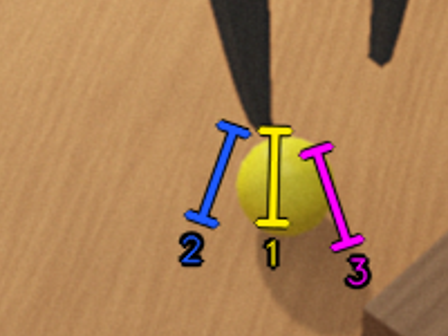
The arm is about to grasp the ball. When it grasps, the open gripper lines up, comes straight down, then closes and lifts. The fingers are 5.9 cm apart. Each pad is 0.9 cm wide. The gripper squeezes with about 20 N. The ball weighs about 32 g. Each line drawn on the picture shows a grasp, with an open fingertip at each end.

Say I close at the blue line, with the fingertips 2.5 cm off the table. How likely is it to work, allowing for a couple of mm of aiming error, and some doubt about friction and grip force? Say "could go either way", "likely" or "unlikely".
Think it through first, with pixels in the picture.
Open fingertips: (201, 219) and (233, 129)
Way in: clear.
Between the pads: nothing. They close 0.5 cm to the side of it.
Answer: unlikely
